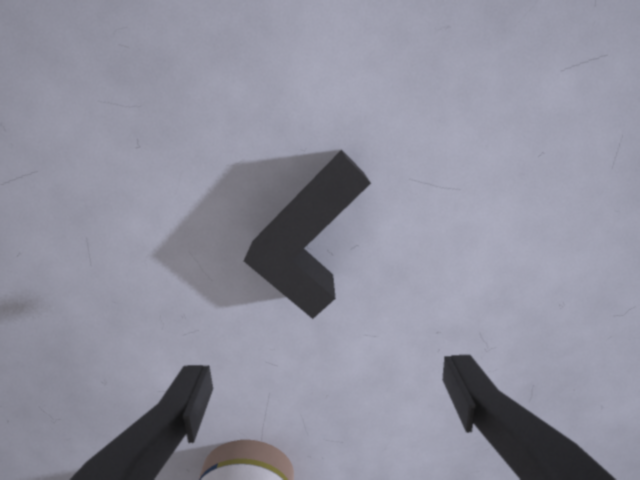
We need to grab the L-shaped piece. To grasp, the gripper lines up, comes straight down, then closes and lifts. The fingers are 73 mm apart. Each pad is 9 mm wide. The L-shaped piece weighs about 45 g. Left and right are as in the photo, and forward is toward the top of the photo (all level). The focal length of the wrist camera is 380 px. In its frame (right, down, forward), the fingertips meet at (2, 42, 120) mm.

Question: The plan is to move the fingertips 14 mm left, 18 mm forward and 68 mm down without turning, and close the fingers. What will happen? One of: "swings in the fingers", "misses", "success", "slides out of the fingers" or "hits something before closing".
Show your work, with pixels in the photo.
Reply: Open fingertips: (215, 246) and (371, 240)
Their height above the table: 35 mm
Way in: clear.
Between the pads: nothing. They close 6 mm short of it.
Answer: misses

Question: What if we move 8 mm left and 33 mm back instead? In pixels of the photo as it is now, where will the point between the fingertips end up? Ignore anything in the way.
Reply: (304, 450)

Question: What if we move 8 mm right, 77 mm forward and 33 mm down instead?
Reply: (351, 111)
